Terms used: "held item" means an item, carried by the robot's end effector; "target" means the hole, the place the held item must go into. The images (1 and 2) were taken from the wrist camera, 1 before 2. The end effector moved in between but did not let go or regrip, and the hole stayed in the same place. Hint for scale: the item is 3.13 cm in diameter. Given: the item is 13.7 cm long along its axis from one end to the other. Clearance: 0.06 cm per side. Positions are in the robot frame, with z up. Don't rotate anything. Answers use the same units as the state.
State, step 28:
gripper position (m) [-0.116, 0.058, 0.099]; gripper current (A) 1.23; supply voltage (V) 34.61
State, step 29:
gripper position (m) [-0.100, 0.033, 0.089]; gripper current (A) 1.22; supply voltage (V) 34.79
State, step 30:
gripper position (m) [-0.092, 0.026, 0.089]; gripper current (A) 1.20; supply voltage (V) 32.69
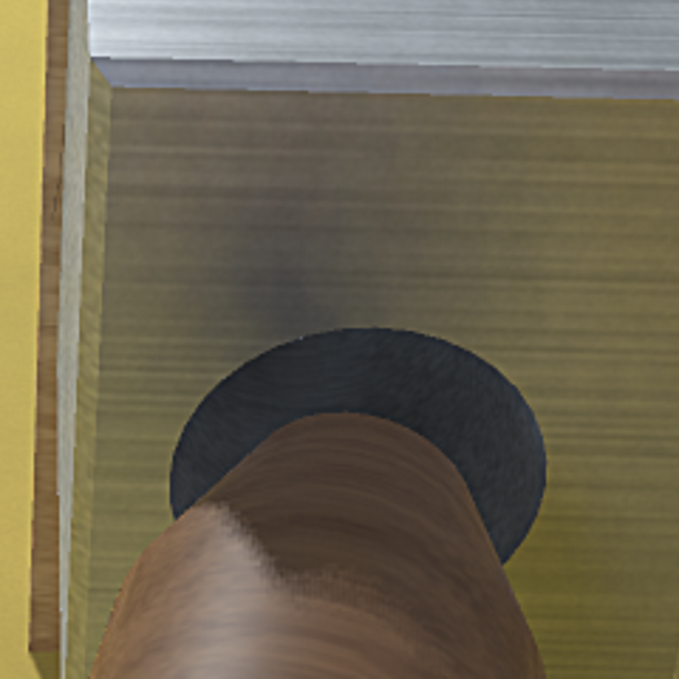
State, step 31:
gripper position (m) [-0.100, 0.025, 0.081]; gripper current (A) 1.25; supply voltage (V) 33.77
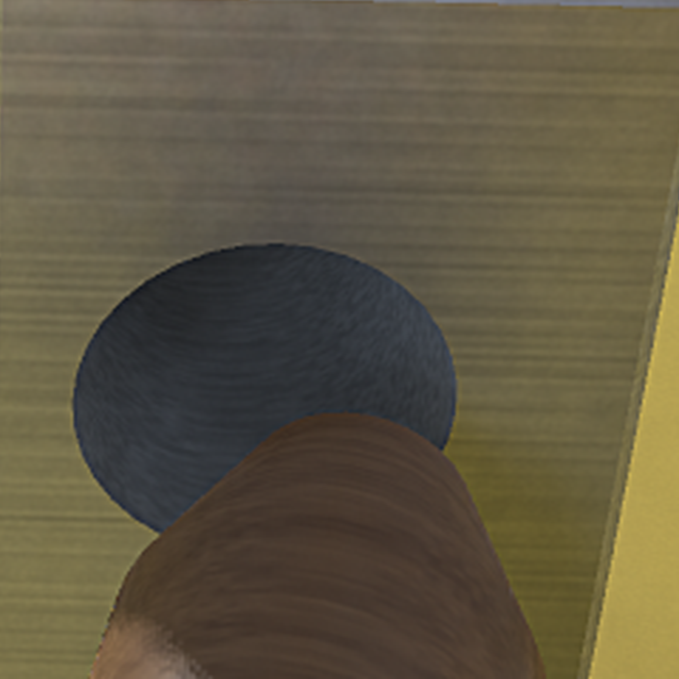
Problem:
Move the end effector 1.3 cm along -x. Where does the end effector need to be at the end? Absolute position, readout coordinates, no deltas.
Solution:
[-0.113, 0.025, 0.081]
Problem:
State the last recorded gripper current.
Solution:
1.25 A
